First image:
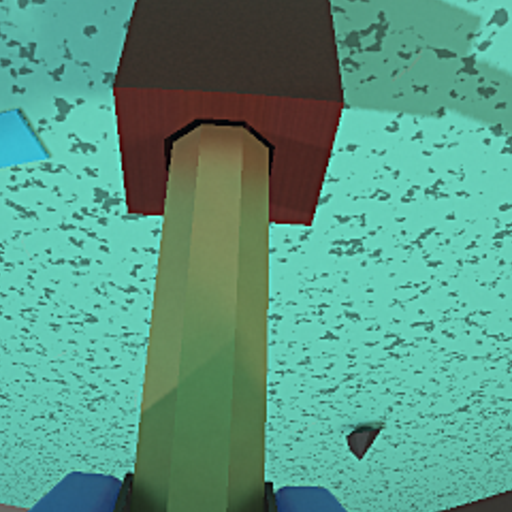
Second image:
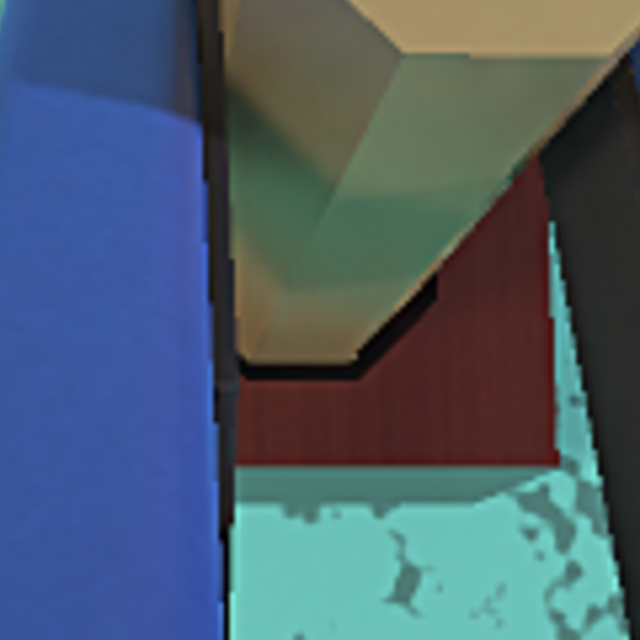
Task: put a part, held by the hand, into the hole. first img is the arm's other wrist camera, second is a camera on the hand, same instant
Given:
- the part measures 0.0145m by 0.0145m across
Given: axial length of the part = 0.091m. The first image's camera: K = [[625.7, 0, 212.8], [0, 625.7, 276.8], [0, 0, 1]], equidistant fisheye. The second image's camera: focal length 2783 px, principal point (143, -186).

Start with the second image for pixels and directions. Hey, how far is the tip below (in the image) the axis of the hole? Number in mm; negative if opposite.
0.0
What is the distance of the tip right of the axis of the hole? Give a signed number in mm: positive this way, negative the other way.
-0.3
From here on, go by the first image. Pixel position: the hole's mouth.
(218, 158)
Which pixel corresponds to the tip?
(220, 159)
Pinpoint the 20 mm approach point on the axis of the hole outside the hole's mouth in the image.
(211, 266)
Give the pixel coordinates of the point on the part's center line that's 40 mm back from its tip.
(203, 407)
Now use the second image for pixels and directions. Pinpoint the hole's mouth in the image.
(300, 243)
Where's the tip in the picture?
(296, 242)
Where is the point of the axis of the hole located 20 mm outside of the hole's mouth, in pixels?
(325, 191)
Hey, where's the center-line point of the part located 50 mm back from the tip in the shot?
(371, 85)
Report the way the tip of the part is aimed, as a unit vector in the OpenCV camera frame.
[-0.01, 0.29, 0.96]
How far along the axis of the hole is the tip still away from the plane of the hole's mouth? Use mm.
0.2 mm
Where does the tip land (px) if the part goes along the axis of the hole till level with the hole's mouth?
(296, 243)
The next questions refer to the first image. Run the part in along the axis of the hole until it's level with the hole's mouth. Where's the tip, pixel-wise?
(220, 158)
